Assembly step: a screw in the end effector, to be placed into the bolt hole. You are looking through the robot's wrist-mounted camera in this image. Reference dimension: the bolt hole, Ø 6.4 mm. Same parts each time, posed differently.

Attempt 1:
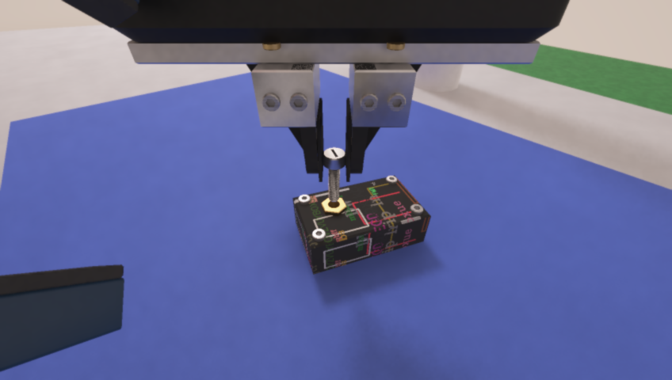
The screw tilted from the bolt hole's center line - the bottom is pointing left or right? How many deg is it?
1° left
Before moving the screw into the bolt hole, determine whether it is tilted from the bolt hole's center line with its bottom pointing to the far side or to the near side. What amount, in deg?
0°
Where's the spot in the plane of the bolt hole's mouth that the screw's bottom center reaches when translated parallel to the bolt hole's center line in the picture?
(334, 220)

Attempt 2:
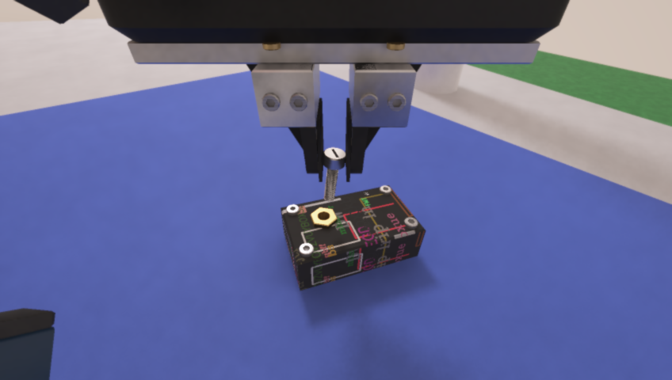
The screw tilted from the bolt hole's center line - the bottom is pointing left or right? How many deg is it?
5° left
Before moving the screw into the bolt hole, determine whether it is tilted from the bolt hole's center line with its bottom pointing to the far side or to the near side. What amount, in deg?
1° to the far side
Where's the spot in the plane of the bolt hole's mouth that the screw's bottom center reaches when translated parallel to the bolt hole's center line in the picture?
(328, 218)

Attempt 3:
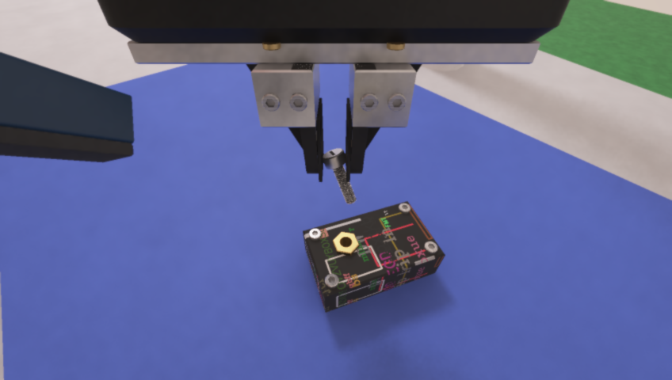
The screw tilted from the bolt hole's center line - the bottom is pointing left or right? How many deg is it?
22° right
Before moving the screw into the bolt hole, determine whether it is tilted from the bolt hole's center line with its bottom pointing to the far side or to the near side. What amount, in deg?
18° to the near side
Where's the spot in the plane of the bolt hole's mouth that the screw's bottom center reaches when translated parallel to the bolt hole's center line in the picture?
(349, 234)

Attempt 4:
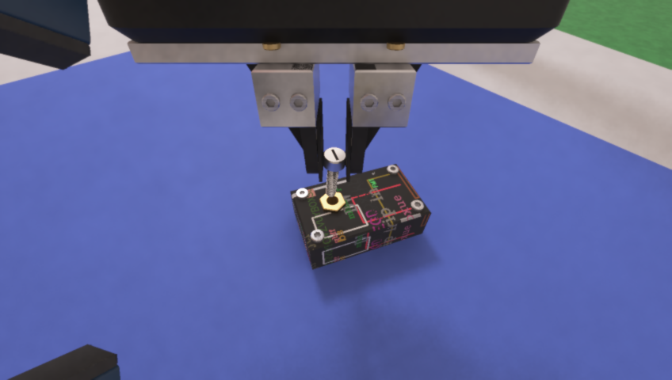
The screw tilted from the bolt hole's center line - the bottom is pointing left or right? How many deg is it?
5° left
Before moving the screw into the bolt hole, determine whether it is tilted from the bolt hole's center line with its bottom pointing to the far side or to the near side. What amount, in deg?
0°
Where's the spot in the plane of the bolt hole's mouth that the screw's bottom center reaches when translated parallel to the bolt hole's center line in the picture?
(331, 208)

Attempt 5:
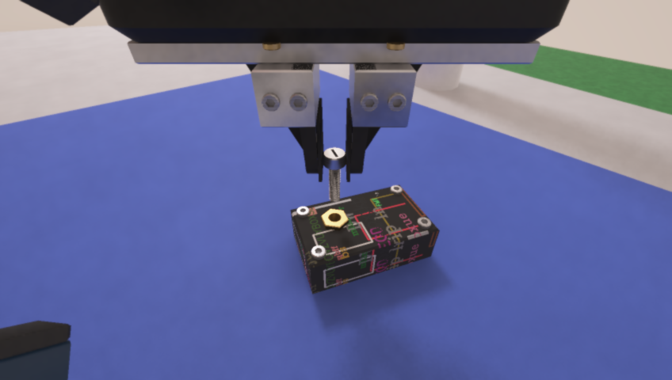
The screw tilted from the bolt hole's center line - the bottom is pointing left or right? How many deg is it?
0°
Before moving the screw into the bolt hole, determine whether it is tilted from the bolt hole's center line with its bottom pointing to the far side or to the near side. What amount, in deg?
0°
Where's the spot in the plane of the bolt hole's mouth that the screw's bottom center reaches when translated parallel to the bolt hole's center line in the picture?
(334, 217)

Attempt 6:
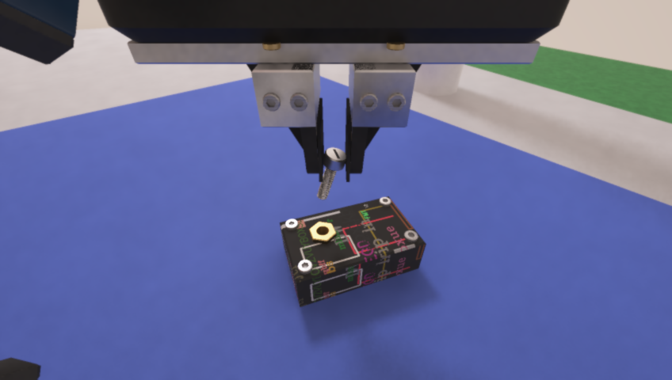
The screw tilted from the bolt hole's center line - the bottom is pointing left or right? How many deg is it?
16° left
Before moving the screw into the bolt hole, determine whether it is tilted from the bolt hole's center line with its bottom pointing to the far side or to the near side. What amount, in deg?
4° to the far side
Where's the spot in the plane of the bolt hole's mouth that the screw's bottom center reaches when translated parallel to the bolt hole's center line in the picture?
(323, 225)

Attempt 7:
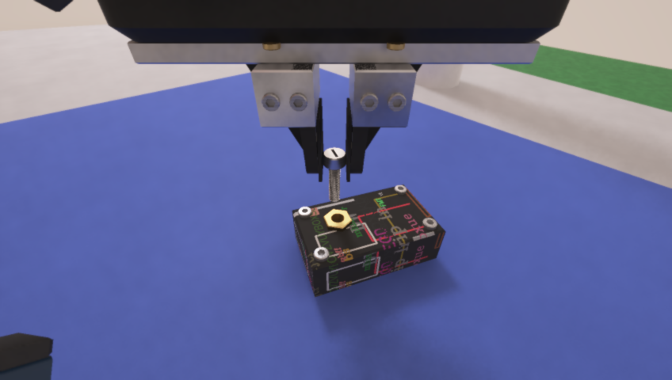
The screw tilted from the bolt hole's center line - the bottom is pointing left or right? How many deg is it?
0°
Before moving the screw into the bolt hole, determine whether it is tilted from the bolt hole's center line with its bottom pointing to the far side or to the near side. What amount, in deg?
0°
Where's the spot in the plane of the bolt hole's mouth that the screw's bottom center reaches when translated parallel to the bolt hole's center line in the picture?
(334, 213)

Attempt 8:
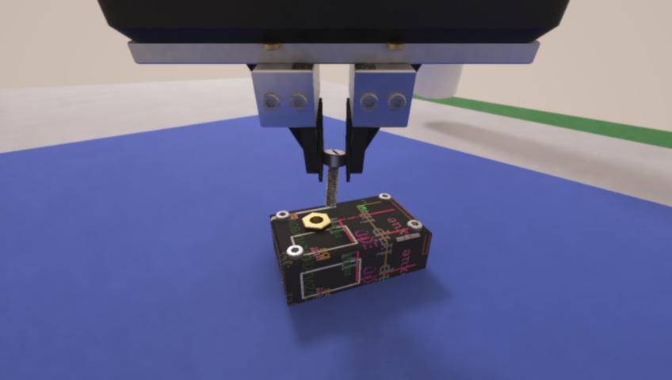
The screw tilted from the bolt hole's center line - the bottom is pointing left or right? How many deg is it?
5° left
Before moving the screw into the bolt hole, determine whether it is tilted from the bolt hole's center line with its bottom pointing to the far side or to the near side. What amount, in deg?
4° to the near side
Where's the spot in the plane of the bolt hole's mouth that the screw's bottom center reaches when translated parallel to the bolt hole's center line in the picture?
(330, 215)
